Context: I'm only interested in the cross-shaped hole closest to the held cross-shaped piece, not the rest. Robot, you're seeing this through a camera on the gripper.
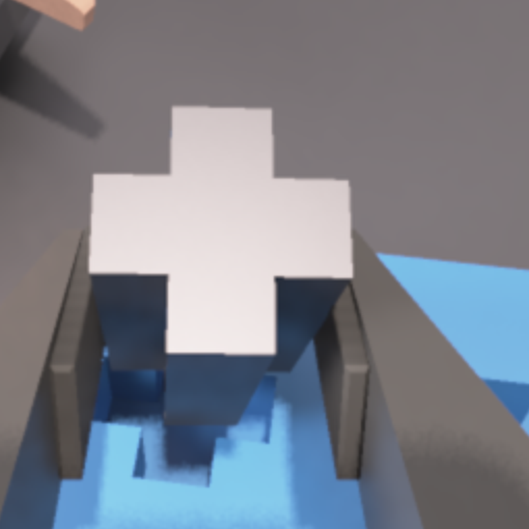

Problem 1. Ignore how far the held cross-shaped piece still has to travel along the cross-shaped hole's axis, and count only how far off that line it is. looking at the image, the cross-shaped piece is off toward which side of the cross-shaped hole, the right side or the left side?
the right side
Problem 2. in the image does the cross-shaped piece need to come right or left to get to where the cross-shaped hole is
left
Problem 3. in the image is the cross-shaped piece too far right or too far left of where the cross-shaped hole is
too far right
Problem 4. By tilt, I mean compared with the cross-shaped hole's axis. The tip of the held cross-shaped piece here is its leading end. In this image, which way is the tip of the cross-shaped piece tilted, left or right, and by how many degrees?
Left, 2 degrees
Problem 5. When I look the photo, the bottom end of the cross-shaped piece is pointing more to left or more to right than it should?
left
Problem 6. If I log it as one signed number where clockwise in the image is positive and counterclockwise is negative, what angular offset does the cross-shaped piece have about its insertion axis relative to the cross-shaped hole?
-8°
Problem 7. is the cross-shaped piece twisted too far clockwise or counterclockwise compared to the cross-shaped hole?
counterclockwise
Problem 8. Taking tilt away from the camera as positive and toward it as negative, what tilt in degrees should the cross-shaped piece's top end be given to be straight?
+17°
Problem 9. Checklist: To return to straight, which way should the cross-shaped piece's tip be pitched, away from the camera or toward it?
The tip should be pitched 17° toward the camera.
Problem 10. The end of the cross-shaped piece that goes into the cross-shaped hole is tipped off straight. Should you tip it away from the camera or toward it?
toward
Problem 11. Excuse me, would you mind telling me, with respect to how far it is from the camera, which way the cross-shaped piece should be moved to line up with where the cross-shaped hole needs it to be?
Nearer the camera
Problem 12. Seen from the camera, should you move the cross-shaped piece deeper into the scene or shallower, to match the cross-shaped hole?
Shallower
